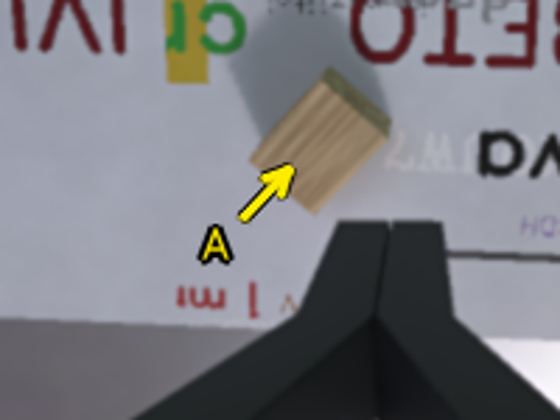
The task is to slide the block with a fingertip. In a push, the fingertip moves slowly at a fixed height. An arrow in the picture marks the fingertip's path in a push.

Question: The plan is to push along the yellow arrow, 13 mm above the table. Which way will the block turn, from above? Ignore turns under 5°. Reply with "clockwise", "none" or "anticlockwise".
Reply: none
